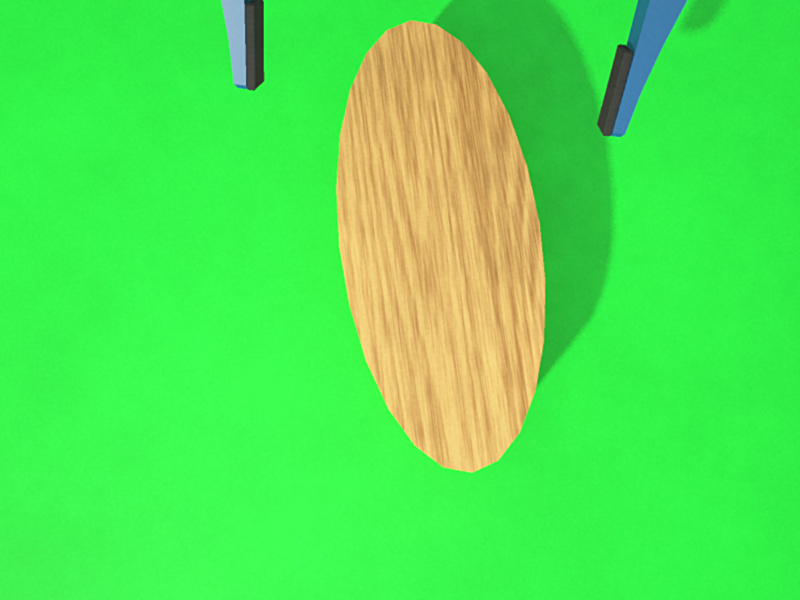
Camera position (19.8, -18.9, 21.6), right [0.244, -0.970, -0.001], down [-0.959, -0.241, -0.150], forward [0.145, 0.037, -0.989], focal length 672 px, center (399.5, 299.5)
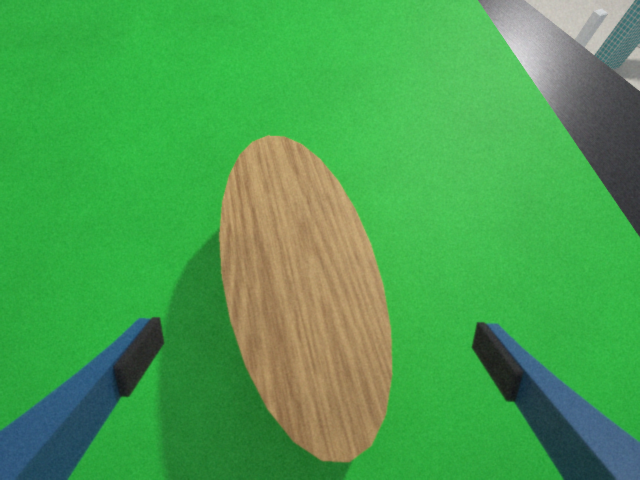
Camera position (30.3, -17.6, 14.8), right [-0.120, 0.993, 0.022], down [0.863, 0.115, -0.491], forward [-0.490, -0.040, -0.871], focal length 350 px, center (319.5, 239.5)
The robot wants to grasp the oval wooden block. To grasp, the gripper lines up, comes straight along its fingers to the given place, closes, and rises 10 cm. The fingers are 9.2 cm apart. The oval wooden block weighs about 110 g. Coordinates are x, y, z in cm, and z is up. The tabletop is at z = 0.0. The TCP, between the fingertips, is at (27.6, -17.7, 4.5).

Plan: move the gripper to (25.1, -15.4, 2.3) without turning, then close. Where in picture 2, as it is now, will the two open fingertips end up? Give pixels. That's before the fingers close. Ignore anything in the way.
(266, 288) and (506, 292)

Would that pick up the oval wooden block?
No.

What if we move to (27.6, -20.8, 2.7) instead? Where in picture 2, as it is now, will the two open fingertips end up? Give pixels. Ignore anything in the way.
(92, 332) and (361, 336)

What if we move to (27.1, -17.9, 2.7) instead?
(179, 328) and (445, 332)

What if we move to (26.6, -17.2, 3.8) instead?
(196, 308) and (479, 313)

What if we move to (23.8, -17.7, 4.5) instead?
(199, 223) and (463, 228)

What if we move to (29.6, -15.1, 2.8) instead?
(245, 422) and (545, 425)

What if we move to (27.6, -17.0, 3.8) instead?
(194, 338) and (487, 342)
